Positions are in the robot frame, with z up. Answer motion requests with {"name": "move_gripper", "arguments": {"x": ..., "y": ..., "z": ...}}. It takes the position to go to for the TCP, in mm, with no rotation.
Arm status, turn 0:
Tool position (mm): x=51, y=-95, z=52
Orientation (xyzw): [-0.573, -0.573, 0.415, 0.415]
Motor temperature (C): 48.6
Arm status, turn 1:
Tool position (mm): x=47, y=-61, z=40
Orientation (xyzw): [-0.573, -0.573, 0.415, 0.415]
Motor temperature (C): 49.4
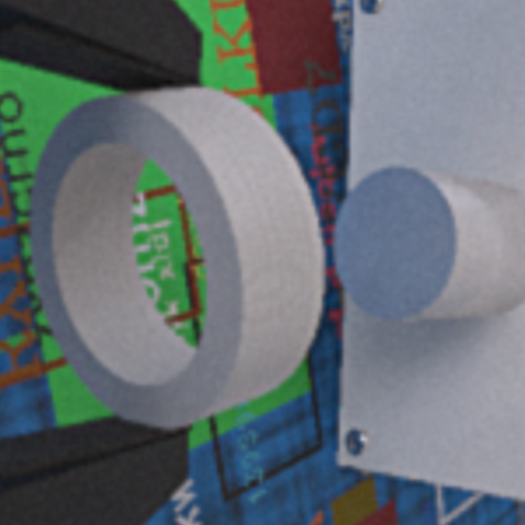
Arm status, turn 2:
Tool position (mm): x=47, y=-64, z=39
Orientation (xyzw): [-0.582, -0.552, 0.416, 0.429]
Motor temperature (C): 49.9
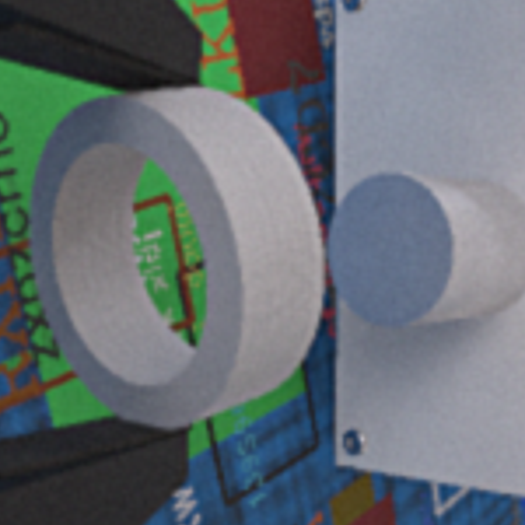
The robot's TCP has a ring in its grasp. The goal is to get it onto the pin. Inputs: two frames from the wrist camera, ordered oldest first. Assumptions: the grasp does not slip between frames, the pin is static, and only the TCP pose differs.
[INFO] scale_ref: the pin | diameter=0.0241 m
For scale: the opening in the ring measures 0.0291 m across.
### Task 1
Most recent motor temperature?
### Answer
49.9 C

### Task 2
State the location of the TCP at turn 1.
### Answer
x=47, y=-61, z=40
